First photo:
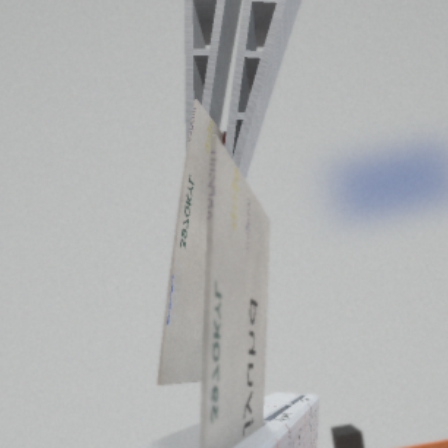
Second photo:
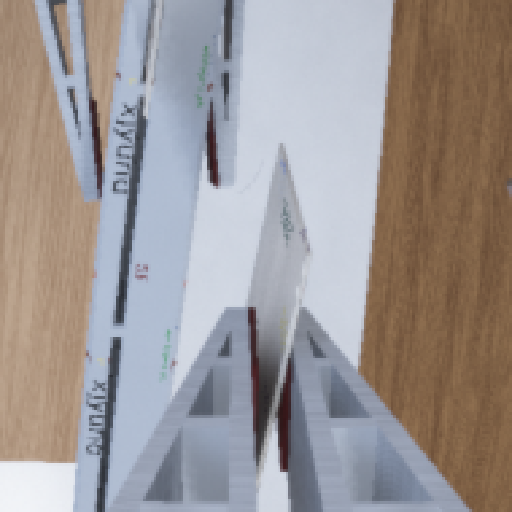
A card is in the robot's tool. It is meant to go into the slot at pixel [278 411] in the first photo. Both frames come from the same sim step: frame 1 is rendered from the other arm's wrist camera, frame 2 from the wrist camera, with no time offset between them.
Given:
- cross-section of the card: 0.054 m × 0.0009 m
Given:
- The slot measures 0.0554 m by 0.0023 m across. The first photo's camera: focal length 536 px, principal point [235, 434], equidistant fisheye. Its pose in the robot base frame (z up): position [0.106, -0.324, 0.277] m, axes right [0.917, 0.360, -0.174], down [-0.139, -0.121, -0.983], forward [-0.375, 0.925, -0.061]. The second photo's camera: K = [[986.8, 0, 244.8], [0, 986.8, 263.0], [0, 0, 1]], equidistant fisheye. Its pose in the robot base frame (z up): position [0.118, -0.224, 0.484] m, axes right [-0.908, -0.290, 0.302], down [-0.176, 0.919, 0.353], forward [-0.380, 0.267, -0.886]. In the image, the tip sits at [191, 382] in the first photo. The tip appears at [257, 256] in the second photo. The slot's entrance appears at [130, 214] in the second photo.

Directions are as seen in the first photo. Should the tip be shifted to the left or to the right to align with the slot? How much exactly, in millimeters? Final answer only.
right, 28 mm
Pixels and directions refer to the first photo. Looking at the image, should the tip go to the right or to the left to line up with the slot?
right
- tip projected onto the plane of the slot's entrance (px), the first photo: [190, 405]
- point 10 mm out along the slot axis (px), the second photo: [129, 226]
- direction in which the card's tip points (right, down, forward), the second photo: [-0.01, -0.30, 0.95]
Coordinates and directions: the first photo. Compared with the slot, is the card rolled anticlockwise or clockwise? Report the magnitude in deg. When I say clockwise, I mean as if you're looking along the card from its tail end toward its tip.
clockwise, 3 degrees
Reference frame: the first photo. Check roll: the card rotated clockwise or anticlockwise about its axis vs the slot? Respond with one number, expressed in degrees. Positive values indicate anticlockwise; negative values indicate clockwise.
-3
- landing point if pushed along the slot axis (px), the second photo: [254, 247]
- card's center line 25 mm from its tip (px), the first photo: [199, 306]
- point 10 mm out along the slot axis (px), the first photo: [279, 378]
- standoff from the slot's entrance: 7 mm
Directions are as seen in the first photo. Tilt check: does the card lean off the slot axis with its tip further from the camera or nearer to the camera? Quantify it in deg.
further, 1 degree
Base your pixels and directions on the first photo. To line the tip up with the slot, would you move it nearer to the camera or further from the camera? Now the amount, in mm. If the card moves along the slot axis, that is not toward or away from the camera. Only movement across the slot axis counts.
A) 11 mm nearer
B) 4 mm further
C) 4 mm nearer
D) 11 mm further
A
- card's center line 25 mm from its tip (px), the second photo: [260, 292]
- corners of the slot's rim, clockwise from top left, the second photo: [139, 96], [150, 97], [123, 325], [113, 324]
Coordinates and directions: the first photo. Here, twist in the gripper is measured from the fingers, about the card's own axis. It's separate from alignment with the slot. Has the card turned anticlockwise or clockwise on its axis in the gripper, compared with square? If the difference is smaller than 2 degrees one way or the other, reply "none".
clockwise
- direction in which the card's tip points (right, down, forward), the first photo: [-0.12, 0.98, 0.16]
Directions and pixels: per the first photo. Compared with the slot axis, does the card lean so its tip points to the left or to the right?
left
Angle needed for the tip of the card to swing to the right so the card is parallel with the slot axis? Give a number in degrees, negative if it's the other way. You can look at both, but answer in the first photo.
+5
